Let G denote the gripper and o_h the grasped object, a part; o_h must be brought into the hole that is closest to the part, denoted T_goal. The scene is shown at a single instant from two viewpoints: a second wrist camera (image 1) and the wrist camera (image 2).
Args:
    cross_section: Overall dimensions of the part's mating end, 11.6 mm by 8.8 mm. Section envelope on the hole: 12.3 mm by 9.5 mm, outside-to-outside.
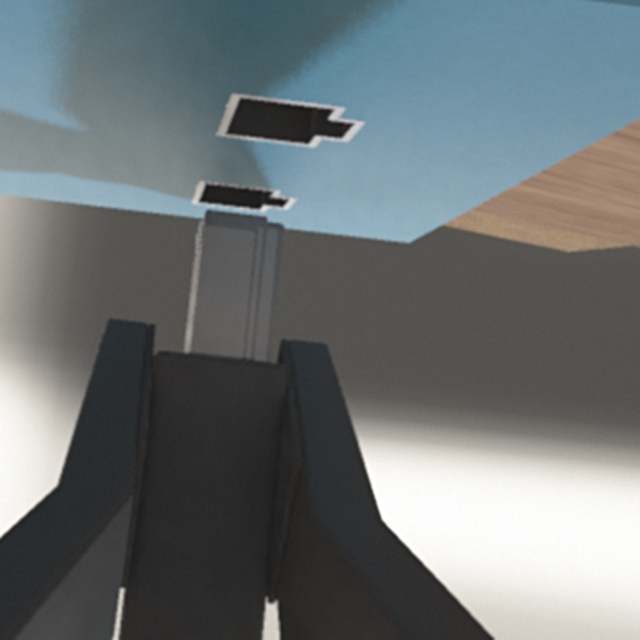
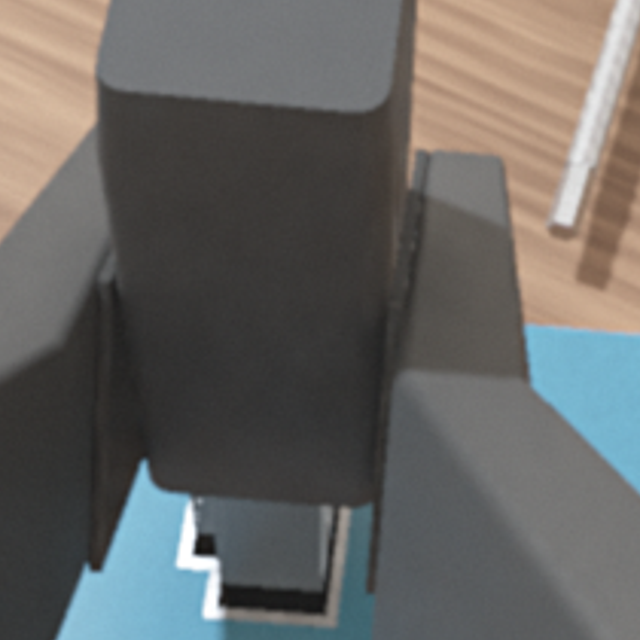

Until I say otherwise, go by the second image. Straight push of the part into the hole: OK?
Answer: Yes. It's lined up and straight, so guide it straight in.
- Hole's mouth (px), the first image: (234, 196)
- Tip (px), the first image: (231, 220)
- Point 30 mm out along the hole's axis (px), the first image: (205, 479)
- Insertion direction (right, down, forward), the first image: [0.11, -0.97, 0.23]
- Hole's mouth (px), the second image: (283, 525)
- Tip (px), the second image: (283, 505)
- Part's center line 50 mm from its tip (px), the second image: (262, 42)
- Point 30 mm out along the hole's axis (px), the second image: (271, 296)
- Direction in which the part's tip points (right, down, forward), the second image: [-0.11, 0.61, 0.79]
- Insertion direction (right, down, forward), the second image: [-0.10, 0.60, 0.79]
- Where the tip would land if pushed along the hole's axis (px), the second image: (284, 522)
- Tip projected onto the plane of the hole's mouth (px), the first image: (234, 197)
